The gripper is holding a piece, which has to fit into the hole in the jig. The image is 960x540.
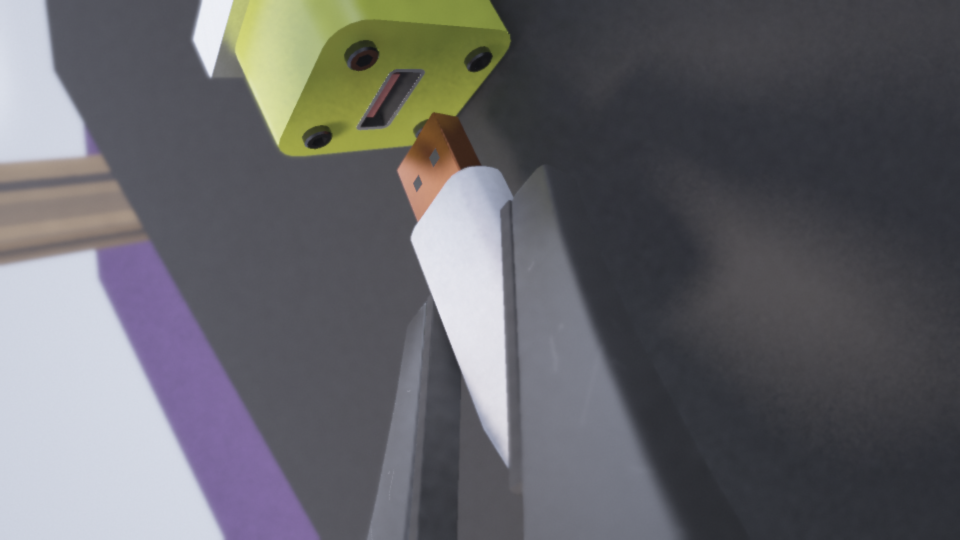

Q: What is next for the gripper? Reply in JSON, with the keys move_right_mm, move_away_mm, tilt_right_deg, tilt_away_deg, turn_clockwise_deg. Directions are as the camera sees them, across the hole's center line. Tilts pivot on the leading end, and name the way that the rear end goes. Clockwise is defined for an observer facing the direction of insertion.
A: {"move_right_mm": -1.9, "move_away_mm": -0.3, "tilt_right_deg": 3, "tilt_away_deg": 15, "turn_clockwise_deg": -2}
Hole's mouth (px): (389, 100)
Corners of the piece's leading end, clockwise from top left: (432, 110), (458, 115), (421, 173), (396, 170)
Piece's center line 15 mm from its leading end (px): (461, 223)
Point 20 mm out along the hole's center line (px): (448, 214)
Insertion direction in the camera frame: [-0.45, -0.87, 0.19]
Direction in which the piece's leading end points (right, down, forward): [-0.36, -0.82, 0.44]
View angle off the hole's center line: 60.3°
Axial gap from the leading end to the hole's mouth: 9 mm
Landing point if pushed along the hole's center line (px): (401, 95)
